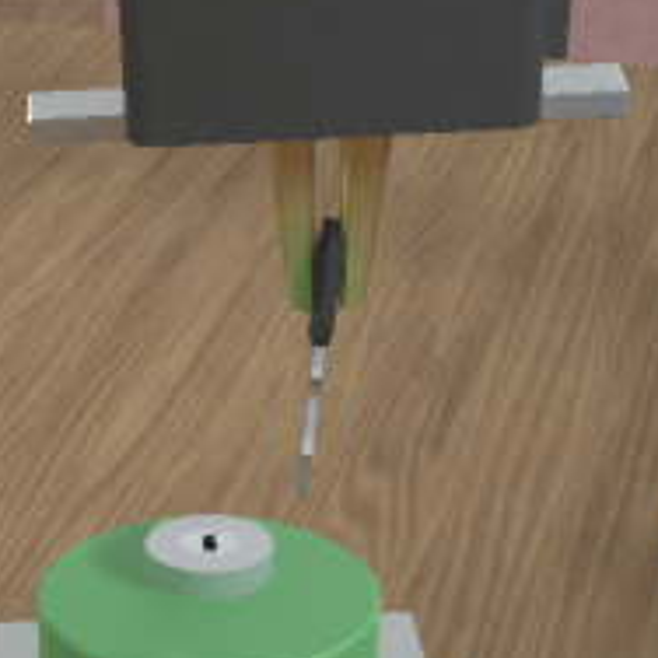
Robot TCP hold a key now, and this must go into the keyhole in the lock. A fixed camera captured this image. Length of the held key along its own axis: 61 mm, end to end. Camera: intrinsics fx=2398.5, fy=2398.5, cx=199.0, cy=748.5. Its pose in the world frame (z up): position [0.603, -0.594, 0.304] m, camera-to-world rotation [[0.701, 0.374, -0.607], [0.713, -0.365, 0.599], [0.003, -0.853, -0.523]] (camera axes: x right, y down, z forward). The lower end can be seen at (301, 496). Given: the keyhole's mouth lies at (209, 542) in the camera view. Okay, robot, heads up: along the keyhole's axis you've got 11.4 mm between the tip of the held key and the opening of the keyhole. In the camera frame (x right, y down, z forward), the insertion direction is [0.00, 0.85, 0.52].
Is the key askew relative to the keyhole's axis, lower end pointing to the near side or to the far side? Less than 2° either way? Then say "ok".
Near side
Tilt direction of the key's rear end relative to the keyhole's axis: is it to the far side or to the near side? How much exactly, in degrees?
17° to the far side
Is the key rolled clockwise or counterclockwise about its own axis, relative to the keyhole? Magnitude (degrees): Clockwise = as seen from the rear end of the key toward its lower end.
Unclear from this view: somewhere between 29° clockwise and 20° counterclockwise. A closer look or another angle would help.
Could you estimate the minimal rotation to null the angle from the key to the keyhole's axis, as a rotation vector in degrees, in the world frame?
[16, 8, 0]
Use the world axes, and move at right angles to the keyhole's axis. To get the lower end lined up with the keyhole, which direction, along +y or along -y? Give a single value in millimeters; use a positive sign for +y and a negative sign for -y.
-14.7
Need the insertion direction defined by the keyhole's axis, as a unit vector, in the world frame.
[0.00, 0.00, -1.00]
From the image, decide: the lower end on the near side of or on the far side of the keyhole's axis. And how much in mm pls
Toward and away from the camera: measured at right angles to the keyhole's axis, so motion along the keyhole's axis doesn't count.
0.8 mm to the far side
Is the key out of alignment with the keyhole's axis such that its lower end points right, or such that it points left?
Left
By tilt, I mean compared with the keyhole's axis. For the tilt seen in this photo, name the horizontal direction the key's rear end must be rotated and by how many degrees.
Left, 5°
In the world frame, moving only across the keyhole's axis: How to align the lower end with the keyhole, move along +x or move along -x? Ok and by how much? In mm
14.1 mm -x
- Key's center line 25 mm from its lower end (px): (313, 385)
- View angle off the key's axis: 81°
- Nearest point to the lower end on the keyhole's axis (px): (209, 497)
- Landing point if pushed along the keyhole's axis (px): (299, 542)
